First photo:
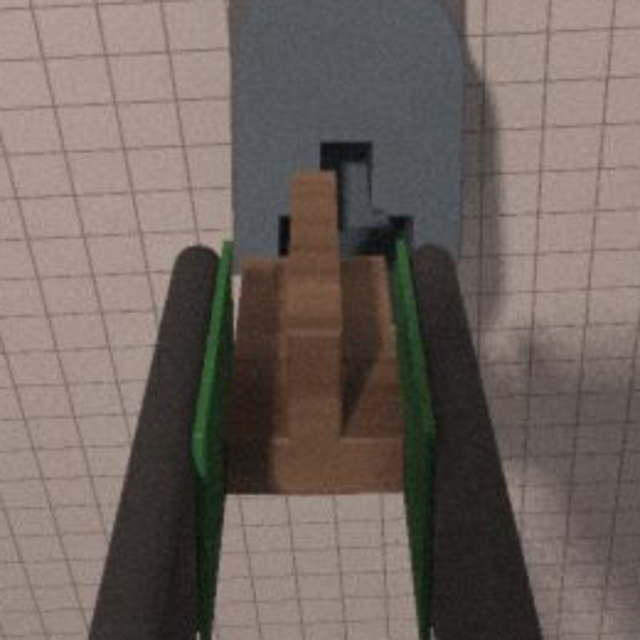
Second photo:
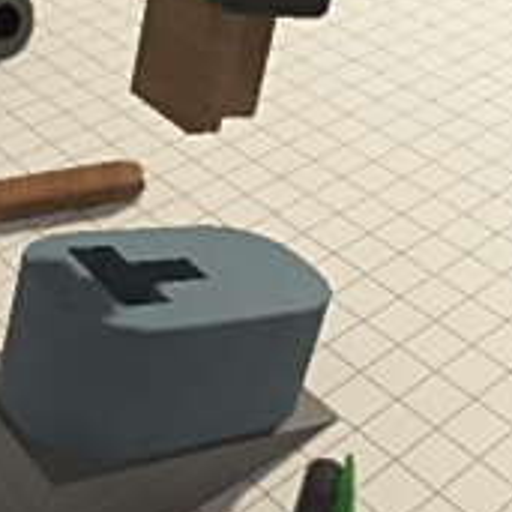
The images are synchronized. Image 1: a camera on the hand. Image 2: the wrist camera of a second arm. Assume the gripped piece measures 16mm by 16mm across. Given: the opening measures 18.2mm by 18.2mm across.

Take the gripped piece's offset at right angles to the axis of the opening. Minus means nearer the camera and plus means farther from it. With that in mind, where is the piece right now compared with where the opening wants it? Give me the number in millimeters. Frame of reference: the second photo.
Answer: +7.1 mm

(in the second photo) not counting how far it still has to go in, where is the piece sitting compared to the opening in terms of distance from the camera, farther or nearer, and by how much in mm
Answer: farther, 7.1 mm

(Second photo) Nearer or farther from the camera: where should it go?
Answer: nearer

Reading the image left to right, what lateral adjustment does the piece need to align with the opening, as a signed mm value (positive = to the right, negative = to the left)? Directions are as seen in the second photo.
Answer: -2.1 mm

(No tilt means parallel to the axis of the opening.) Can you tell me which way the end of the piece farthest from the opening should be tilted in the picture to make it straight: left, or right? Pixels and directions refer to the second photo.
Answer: Right

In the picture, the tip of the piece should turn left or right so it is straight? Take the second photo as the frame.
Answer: left

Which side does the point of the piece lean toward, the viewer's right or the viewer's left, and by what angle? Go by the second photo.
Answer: The viewer's right, 2°
